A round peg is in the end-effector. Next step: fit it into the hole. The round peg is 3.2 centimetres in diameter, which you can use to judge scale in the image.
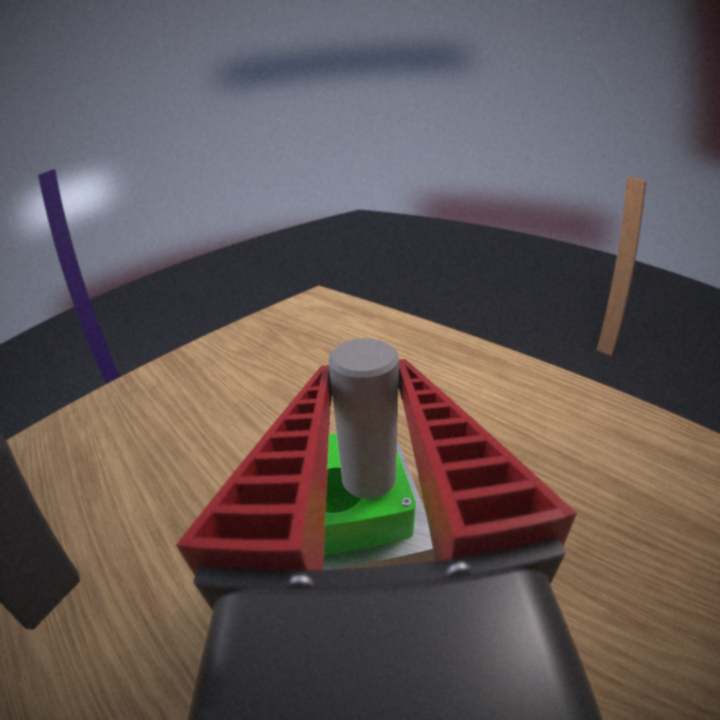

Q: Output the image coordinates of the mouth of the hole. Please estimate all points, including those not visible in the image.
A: (334, 489)
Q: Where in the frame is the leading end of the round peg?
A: (369, 479)
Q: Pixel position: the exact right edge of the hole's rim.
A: (364, 485)
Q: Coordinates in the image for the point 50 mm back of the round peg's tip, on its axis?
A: (366, 417)
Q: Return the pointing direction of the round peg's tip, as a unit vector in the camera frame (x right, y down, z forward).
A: [0.04, 0.84, 0.54]
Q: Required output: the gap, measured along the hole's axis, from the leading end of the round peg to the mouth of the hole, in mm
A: 2.1 mm
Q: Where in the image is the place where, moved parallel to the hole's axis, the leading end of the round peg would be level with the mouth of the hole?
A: (369, 481)
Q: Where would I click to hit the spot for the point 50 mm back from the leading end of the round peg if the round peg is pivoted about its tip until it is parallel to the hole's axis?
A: (363, 416)
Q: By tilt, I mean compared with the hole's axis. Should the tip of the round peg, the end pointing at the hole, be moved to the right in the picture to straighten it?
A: Yes
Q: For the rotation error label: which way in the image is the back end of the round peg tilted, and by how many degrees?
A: Right, 2°
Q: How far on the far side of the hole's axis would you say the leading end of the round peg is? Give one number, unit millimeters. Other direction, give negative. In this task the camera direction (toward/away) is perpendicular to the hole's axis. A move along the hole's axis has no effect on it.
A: 2.3
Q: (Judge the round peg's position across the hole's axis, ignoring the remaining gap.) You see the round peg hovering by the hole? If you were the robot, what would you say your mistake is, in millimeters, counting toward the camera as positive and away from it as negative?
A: -2.3 mm
